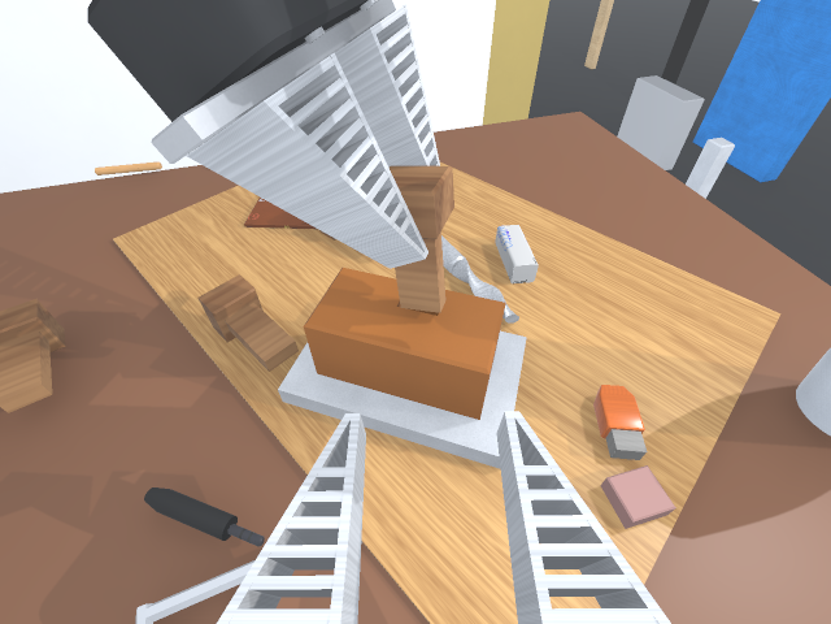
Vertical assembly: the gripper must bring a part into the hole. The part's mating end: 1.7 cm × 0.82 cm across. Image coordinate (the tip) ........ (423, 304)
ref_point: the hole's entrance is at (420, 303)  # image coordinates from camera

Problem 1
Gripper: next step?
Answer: Tilt the part's back end 6° right and 9° to the near side, pivoting on its tip. Move the part 1.3 mm left and 3.6 mm to the far side. Then guide it straight in.
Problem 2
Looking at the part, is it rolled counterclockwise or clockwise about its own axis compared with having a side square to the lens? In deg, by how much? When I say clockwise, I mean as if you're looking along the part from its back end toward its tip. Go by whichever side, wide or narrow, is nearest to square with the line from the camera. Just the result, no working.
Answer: 21° clockwise
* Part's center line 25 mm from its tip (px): (417, 252)
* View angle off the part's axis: 52°
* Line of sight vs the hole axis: 44°
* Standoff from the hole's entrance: 3.5 mm
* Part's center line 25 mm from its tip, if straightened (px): (424, 257)
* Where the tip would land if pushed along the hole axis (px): (423, 309)
